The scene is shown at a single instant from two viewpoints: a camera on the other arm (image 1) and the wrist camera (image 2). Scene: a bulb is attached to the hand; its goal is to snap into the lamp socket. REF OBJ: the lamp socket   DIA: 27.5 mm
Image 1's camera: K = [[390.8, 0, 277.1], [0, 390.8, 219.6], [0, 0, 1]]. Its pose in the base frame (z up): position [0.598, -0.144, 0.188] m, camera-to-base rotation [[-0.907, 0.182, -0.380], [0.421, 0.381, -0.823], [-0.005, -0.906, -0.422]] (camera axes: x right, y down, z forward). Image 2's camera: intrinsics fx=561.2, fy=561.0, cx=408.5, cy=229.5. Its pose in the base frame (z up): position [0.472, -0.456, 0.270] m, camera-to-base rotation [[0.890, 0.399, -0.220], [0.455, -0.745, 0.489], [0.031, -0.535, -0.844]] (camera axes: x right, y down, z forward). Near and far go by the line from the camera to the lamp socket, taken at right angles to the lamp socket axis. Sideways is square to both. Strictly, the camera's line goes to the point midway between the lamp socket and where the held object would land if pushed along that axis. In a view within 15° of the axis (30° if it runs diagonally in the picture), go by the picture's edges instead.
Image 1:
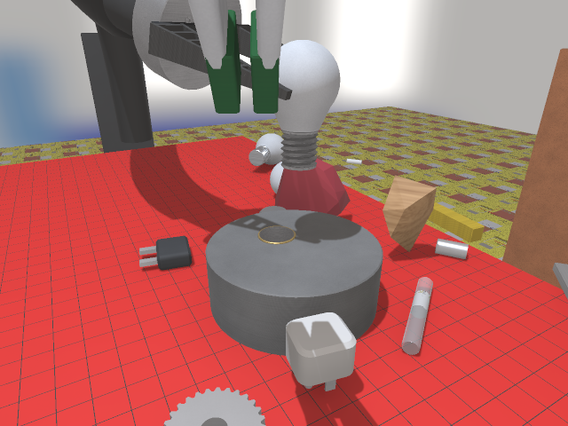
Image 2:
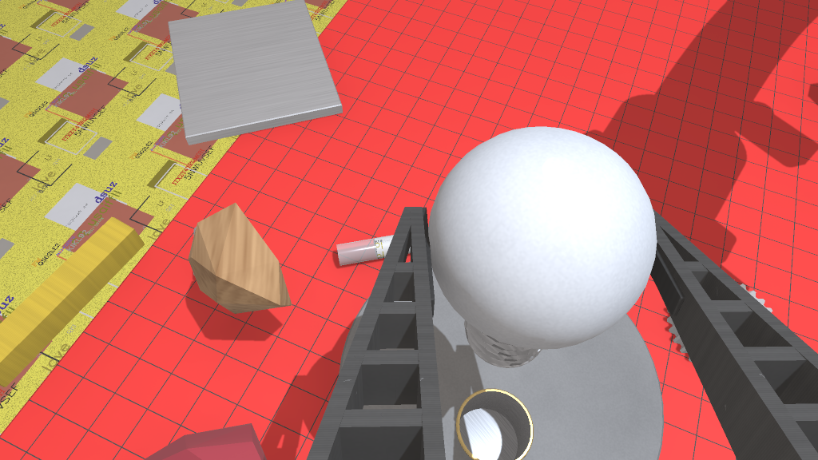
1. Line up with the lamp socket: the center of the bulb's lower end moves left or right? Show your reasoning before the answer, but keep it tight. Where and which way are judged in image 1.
Leading end at (298, 166), lamp socket at (276, 233)
Gap along the axis ≈ 56.9 mm
Pushed straight in, it lands at (297, 237)
Its miss has a component of 20.5 px right
Scale that way ≈ 1.29 px/mm
Offset = 20.5 / 1.29 = 15.9 mm
So: Left

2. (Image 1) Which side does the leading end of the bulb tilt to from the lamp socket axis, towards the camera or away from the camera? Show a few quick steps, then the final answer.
If it were straight, the bulb would be seen about 73° from end-on
It's seen about 75° from end-on
Its upper end leans 75 - 73 = 2° away from the camera, so its leading end points towards the camera
So: Towards

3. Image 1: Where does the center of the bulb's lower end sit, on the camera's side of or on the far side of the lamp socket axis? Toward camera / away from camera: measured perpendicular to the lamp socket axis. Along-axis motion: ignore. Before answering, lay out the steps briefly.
Image 1: leading end at (298, 166), lamp socket at (276, 233)
Image 2: leading end at (504, 329), lamp socket at (495, 426)
Let g be the gap along the axis, d the offset away from image 1's camera, and s the offset to the right in image 1
s ≈ 15.9 mm
In image 1 it looks 47.8 mm out along the axis: 0.89 g + 0.45 d - 0.01 s = 47.8
In image 2 it looks 25.6 mm out along the axis: 0.28 g - 0.92 d + 0.26 s = 25.6
Solving: g = 56.9 mm, d = -6.0 mm
So: Camera's side

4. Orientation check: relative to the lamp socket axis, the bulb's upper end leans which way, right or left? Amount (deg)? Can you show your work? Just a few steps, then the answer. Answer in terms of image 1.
Leading end at (298, 166)
50 mm back along its center line: (301, 92)
If it were straight, that would be at (300, 92)
The difference has a component of 1.3 px right
At about 1.53 px/mm, that's 1.3 / 1.53 = 0.8 mm
Its upper end leans asin(0.8 / 50) = 1° that way, so its leading end points left
So: 1° right
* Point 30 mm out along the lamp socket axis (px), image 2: (509, 405)
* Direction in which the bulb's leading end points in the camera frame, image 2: [0.01, 0.52, 0.85]
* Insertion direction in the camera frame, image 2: [-0.03, 0.53, 0.84]
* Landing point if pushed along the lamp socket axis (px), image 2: (479, 384)

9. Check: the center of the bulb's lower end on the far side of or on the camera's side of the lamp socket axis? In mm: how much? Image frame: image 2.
11.2 mm to the far side

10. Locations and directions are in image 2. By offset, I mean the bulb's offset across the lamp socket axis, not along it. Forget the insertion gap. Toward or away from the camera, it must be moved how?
Toward the camera

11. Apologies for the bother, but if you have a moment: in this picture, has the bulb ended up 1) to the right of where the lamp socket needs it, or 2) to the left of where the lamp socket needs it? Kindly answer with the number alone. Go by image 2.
2
